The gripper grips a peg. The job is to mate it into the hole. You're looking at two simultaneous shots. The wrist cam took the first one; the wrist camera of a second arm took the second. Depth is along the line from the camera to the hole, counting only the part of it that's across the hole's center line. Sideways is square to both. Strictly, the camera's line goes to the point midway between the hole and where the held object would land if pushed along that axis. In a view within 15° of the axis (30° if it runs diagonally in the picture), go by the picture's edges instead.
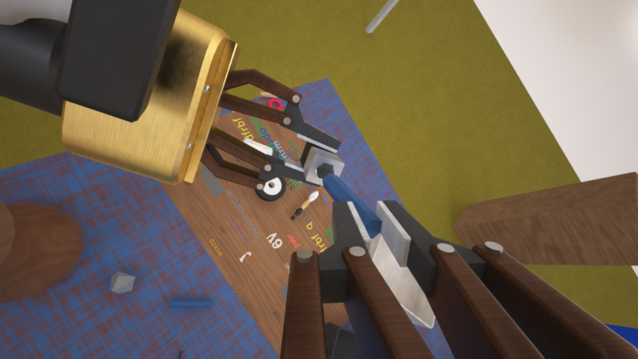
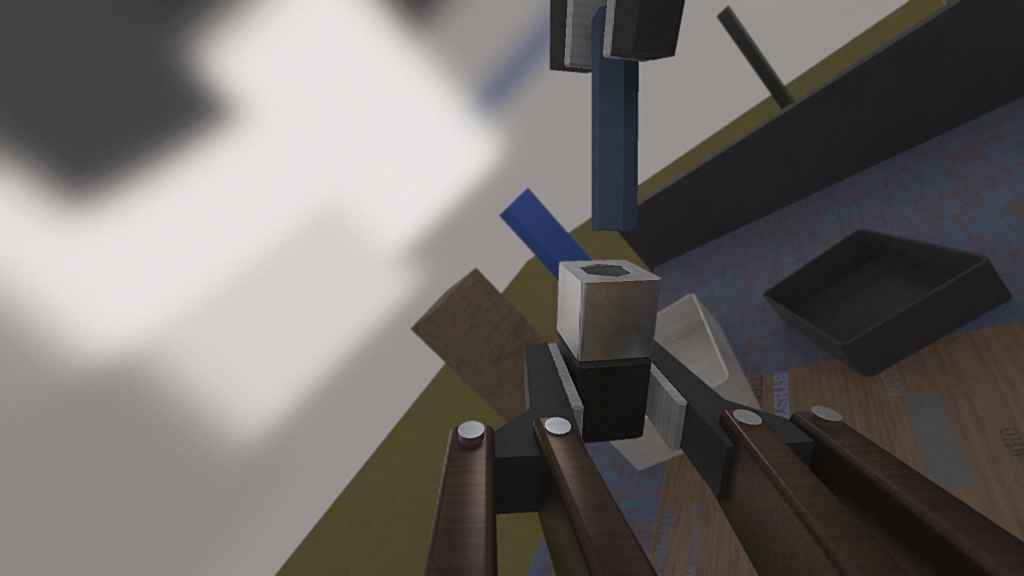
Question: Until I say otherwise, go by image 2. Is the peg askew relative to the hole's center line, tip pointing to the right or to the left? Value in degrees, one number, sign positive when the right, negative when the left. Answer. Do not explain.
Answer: 4
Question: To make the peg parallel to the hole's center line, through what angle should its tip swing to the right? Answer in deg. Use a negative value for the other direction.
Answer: -4
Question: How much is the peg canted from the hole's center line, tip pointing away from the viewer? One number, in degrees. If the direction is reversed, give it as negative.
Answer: -11
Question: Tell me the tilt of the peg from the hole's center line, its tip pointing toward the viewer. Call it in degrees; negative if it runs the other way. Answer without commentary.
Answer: 11
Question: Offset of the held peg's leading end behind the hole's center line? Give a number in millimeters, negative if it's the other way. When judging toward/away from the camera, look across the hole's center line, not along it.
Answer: 2.7
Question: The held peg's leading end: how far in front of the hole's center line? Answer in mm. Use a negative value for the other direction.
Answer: -2.7
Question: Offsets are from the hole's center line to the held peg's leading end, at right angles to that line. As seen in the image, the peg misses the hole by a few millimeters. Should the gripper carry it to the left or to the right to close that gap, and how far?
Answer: To the left, 1.1 mm
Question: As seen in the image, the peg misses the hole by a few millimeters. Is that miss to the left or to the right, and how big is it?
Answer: To the right, 1.1 mm
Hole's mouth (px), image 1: x=325, y=171
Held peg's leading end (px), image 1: x=330, y=181
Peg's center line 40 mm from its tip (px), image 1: x=362, y=218
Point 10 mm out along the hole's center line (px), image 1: x=328, y=177
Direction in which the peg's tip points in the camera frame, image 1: [-0.33, -0.42, 0.84]
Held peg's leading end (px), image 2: x=613, y=230
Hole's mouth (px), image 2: x=606, y=269
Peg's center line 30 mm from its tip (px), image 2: x=614, y=100
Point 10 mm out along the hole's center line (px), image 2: x=609, y=228
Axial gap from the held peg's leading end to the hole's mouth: 9.3 mm
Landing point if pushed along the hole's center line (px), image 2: x=611, y=267
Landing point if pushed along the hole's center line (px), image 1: x=327, y=175
